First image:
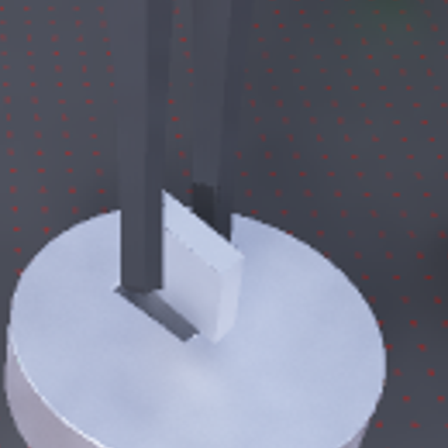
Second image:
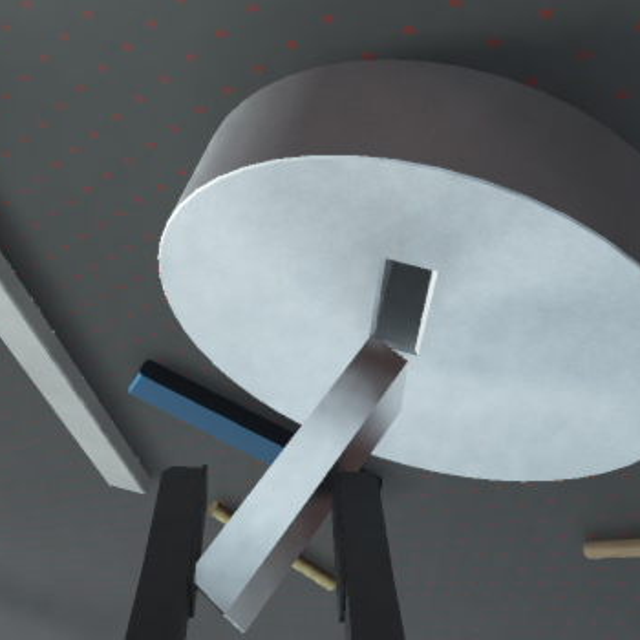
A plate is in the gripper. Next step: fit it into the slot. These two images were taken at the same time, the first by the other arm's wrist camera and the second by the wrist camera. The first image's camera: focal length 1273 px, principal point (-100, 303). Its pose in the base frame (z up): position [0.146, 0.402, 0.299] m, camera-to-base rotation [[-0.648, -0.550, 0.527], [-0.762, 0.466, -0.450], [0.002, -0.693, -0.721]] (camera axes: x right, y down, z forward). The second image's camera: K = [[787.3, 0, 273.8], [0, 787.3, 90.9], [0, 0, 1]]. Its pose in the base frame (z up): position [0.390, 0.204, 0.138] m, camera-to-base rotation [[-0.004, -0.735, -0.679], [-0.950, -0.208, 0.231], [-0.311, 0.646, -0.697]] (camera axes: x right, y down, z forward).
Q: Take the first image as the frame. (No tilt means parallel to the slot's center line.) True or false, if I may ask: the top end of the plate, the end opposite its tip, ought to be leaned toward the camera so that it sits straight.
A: False
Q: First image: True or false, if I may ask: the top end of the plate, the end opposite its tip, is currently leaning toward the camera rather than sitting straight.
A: True
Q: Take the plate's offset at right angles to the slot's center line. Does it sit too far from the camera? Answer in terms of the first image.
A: No.
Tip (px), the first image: (188, 304)
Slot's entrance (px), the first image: (158, 306)
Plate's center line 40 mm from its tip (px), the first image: (192, 236)
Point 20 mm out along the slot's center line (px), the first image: (170, 249)
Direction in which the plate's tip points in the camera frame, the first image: [0.18, 0.37, 0.91]
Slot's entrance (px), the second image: (400, 309)
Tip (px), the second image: (388, 373)
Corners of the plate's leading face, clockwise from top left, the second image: (372, 333), (408, 360), (402, 409), (370, 385)
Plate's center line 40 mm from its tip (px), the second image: (228, 592)
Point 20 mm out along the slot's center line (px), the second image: (373, 422)
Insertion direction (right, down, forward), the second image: [0.31, -0.65, 0.70]
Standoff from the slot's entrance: 7.3 mm
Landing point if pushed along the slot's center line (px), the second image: (396, 336)
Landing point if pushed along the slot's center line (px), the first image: (183, 324)
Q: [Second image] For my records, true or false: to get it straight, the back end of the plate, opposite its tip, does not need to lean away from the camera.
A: True
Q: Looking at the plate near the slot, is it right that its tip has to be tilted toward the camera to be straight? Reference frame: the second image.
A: No
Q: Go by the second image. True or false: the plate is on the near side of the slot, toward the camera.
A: False
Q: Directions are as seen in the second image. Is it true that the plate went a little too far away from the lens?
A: Yes
